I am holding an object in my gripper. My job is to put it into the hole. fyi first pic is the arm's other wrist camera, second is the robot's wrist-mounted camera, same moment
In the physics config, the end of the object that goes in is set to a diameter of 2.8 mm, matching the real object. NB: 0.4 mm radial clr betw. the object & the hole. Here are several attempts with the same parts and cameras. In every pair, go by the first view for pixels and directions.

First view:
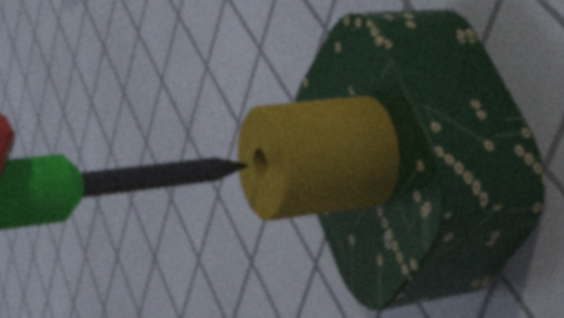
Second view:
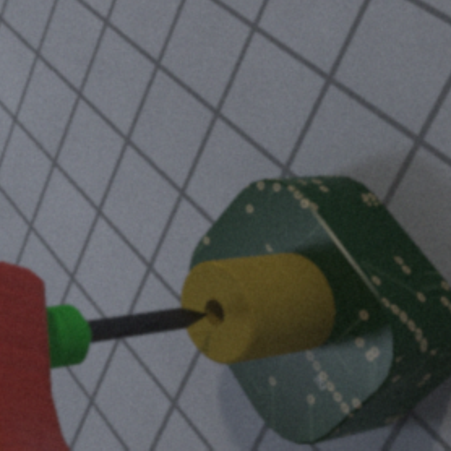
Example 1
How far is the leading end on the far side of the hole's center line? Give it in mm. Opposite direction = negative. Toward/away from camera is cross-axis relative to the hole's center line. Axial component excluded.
0
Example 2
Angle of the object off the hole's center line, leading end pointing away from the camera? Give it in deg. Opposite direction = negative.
0
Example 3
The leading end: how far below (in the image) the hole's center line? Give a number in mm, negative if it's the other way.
0
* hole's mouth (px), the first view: (259, 162)
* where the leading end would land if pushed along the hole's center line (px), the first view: (260, 163)
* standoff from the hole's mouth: 2 mm

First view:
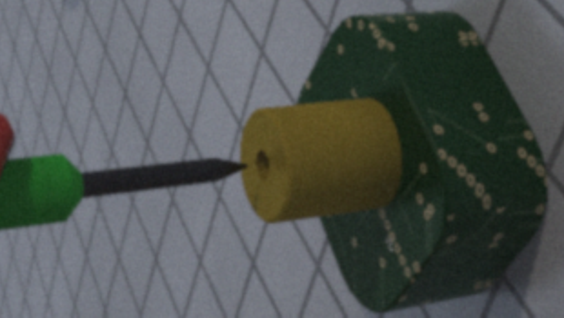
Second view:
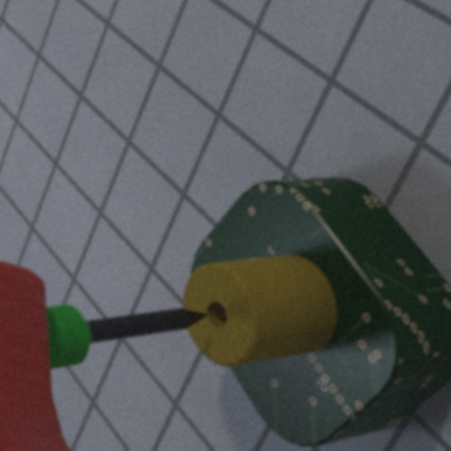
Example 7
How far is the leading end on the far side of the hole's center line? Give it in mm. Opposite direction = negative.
0
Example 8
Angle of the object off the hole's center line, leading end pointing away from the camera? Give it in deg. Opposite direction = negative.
0
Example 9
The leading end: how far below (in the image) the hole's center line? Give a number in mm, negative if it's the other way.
0
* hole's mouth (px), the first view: (262, 165)
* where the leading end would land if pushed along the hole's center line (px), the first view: (262, 164)
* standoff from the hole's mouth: 2 mm
